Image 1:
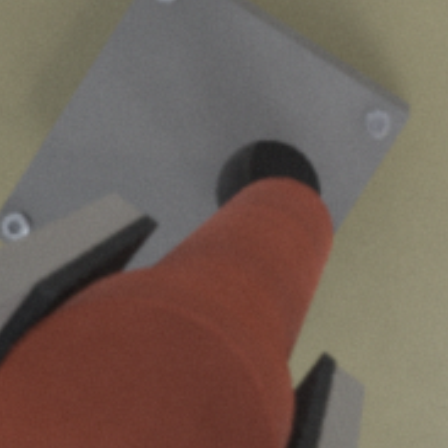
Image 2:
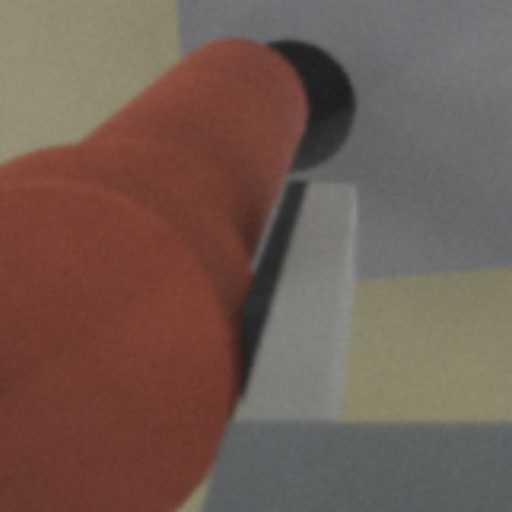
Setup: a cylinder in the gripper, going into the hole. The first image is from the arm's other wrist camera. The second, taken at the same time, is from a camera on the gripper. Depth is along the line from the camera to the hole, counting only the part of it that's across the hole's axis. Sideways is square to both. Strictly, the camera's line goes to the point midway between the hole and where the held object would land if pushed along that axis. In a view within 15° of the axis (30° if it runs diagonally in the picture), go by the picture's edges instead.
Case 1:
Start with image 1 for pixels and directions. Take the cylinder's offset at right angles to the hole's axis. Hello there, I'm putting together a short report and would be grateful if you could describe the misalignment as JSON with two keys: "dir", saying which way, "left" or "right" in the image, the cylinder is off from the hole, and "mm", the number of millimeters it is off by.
{"dir": "right", "mm": 4.4}
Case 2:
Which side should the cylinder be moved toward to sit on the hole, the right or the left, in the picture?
left
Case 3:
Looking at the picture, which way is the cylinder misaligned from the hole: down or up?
Down
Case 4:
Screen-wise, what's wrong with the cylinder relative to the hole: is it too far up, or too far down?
It's too far down on the screen.
